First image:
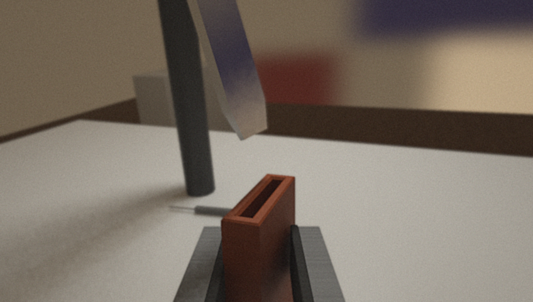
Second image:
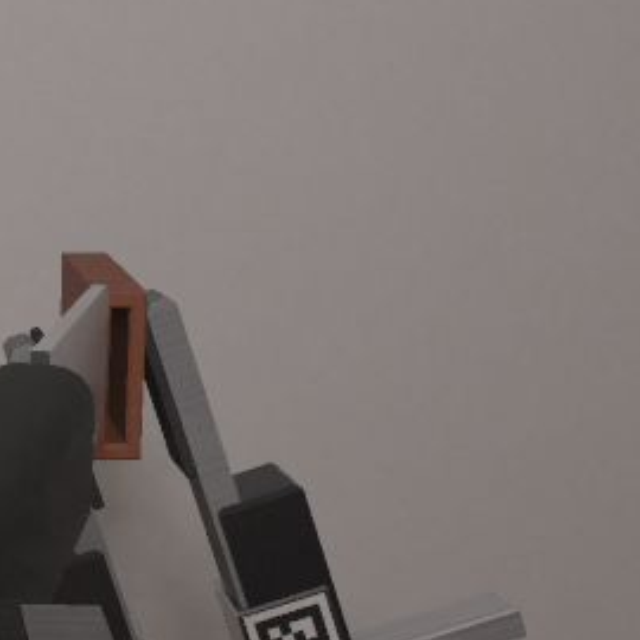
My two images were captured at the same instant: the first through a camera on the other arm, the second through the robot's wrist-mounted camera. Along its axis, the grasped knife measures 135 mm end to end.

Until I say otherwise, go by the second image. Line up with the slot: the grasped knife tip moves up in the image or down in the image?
down
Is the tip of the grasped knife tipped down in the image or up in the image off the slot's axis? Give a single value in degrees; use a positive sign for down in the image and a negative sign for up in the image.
2
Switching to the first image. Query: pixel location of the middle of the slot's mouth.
(263, 194)
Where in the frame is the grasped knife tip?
(254, 134)
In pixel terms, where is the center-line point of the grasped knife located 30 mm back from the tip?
(219, 17)
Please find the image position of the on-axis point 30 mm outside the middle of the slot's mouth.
(260, 65)
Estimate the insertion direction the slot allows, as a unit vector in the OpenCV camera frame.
[0.02, 0.96, 0.27]
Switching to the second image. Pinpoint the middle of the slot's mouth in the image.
(118, 377)
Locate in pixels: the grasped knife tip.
(103, 348)
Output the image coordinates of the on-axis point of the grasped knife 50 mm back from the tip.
(48, 430)
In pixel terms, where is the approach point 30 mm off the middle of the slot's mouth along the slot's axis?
(156, 432)
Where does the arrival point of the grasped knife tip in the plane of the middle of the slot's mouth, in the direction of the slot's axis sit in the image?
(90, 330)
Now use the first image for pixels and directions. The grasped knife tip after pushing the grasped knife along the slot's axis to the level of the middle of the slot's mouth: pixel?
(256, 180)
